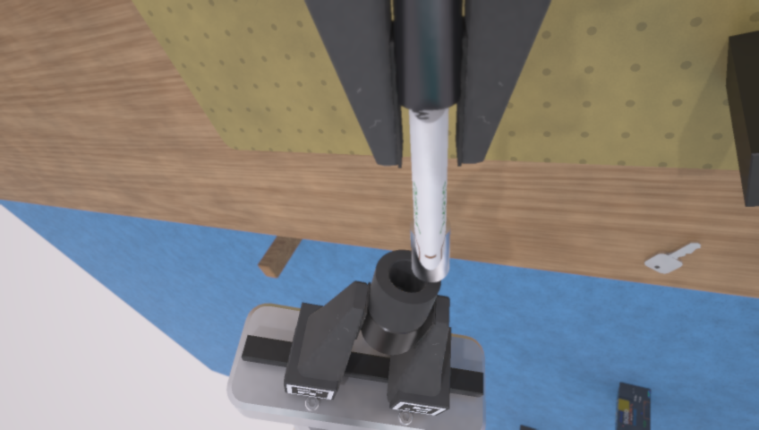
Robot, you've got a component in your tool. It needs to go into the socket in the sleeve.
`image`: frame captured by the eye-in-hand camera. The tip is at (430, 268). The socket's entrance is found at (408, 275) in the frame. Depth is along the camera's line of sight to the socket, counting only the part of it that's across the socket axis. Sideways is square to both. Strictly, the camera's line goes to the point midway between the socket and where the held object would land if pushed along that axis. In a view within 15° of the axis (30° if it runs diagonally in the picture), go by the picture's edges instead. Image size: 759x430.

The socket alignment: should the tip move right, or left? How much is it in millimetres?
Left, 4 mm
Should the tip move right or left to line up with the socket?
Left
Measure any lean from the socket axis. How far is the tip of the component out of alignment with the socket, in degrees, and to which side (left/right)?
14 degrees, right
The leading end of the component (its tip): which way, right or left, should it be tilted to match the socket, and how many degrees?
Left, 14°
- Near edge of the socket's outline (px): (402, 289)
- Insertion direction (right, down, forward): [-0.18, 0.71, 0.69]
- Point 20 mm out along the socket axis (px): (430, 214)
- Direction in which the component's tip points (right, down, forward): [0.09, 0.72, 0.69]
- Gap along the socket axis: 4 mm
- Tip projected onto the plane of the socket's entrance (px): (426, 278)
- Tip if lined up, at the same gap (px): (412, 265)
